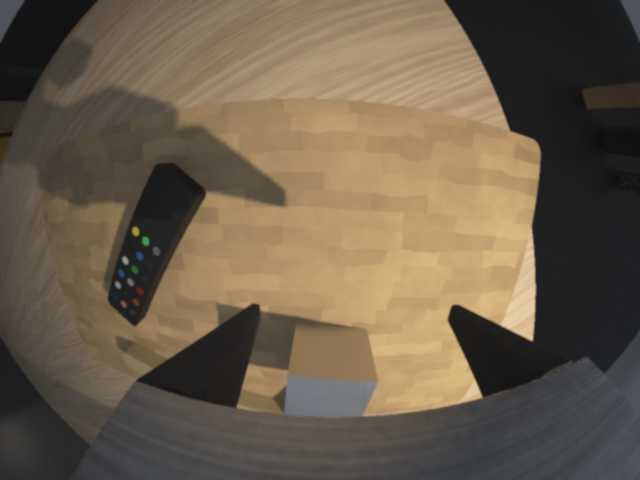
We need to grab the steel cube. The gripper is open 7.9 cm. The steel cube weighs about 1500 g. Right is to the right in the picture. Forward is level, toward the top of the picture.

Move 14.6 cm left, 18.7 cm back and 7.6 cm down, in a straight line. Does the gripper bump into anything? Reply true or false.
true

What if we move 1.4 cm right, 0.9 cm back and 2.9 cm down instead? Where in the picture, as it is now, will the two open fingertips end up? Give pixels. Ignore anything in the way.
(301, 297) and (446, 296)

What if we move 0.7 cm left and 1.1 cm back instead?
(248, 331) and (430, 333)
